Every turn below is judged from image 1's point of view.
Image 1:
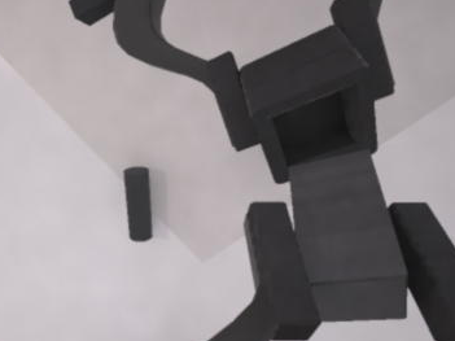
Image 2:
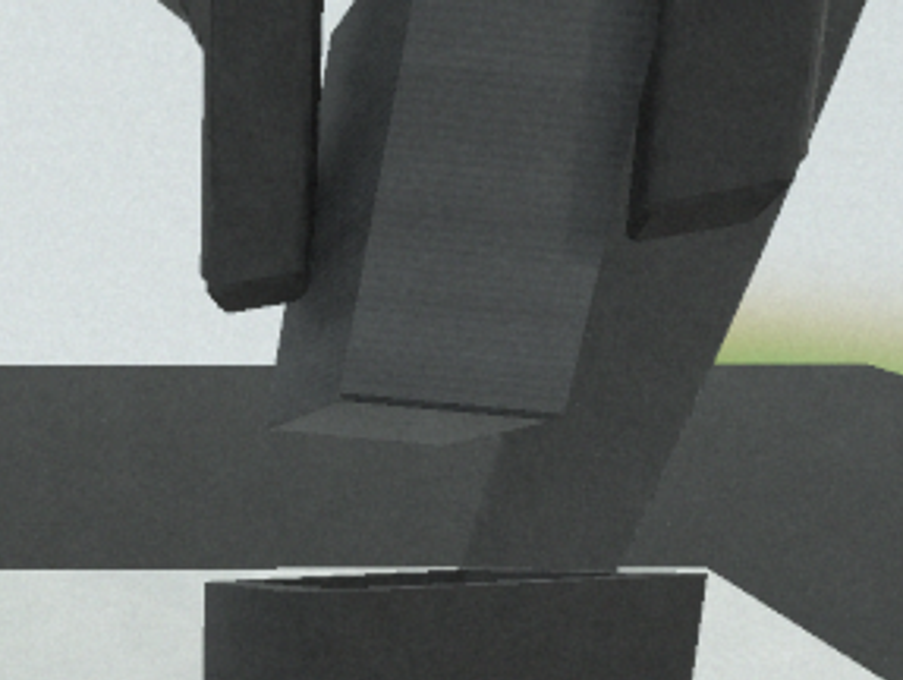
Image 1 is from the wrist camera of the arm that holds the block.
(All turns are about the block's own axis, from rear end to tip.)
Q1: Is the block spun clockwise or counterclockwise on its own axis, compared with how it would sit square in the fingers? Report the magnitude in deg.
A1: Counterclockwise, 26°
